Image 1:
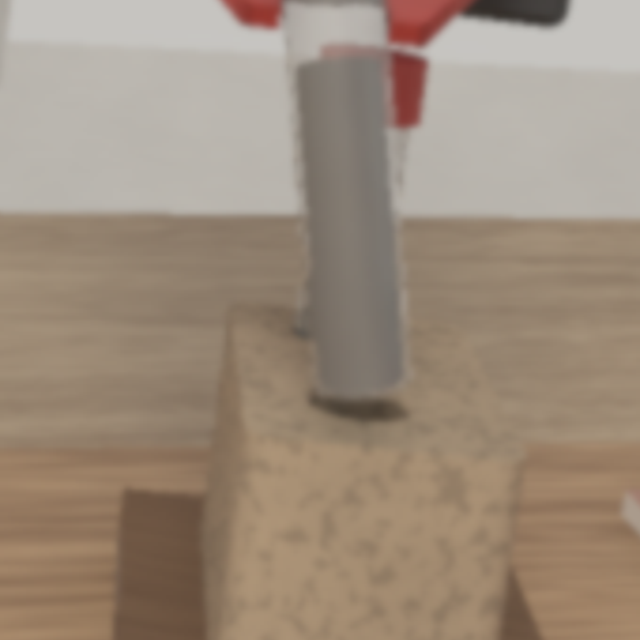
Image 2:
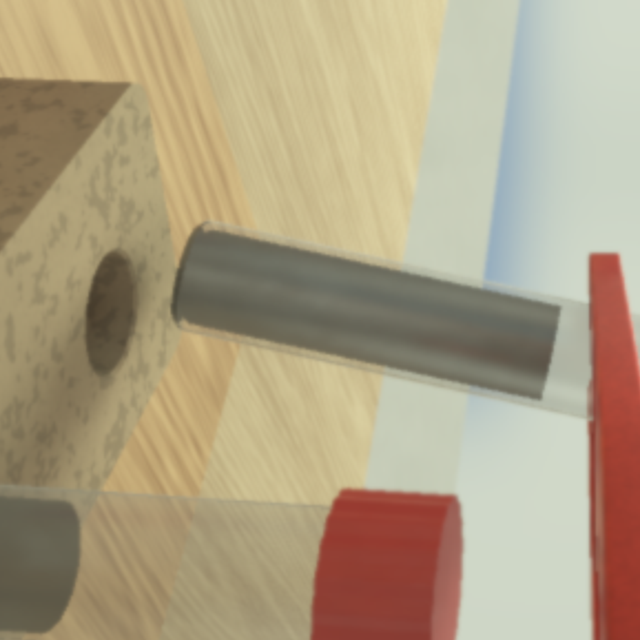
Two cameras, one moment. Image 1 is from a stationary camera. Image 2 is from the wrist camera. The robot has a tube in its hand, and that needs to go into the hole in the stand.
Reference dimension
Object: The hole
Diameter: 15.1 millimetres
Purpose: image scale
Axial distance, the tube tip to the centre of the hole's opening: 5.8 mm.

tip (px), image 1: (362, 387)
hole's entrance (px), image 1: (358, 405)
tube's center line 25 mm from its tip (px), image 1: (349, 220)
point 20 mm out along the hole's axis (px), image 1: (376, 276)
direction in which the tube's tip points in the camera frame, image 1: [0.08, 0.99, 0.15]
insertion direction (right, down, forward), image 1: [-0.13, 0.98, 0.14]
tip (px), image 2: (188, 273)
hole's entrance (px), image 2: (112, 313)
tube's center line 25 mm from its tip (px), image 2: (378, 315)
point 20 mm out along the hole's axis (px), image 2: (272, 322)
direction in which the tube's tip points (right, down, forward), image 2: [-0.98, -0.22, -0.01]
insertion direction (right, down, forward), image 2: [-1.00, -0.04, 0.09]
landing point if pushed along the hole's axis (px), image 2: (144, 271)
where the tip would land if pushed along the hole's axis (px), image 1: (357, 425)

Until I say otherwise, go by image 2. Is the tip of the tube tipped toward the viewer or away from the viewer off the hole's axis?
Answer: toward

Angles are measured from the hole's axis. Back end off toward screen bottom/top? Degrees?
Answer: Toward screen bottom, 9°

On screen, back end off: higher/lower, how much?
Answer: Lower, 9°

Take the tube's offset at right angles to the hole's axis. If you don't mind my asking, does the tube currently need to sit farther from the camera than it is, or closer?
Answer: closer

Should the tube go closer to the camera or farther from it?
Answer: Closer
